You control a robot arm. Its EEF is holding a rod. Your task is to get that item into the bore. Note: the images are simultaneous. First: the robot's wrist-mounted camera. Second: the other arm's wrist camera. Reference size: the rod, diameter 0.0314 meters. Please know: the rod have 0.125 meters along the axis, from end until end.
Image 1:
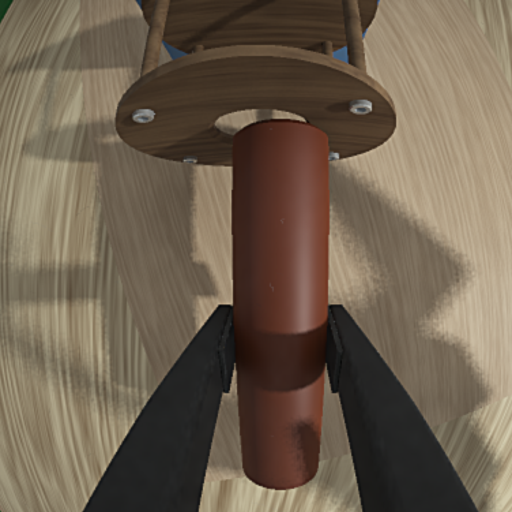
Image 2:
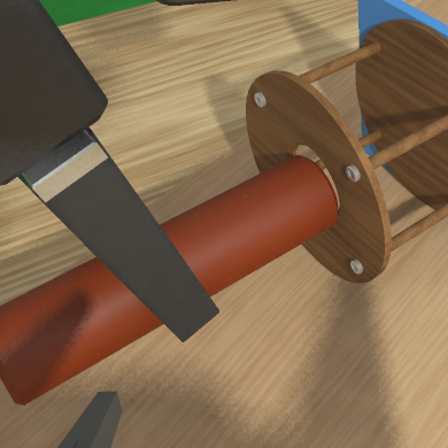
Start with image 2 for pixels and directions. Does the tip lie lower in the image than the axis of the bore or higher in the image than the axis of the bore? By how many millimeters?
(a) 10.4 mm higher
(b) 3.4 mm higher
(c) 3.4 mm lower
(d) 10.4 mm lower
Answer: c

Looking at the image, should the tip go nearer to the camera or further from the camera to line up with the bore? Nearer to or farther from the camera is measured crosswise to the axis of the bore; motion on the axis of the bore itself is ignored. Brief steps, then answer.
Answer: Image 2: tip at [317, 189], bore at [312, 182]
Image 1: tip at [280, 134], bore at [260, 130]
Let g be the gap along the axis, d the offset away from image 2's camera, and s the offset downward in image 2
s ≈ 3.4 mm
In image 2 it looks -0.3 mm out along the axis: 0.91 g + 0.41 d = -0.3
In image 1 it looks 6.5 mm across the axis (right is positive): -0.64 d + 0.77 s = 6.5
Solving: g = 2.4 mm, d = -6.1 mm
Answer: Further
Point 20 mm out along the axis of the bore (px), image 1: [260, 185]
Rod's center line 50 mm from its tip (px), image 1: [280, 281]
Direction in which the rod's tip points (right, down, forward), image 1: [0.00, -0.97, -0.25]
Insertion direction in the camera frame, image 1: [0.00, -0.97, -0.25]
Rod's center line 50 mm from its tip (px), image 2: [206, 249]
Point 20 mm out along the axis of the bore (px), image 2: [271, 204]
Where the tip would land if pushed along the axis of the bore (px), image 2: [322, 186]
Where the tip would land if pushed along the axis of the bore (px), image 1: [280, 128]

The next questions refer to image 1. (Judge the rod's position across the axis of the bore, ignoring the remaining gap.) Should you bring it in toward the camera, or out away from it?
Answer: Out away from it

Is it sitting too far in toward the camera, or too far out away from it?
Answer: Too far in toward the camera
